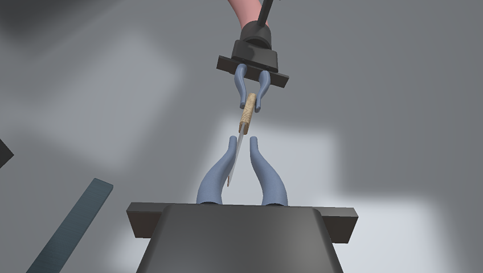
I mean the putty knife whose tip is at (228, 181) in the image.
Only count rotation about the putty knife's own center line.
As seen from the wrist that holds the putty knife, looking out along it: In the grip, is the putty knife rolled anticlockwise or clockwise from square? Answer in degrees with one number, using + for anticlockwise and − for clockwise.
-11
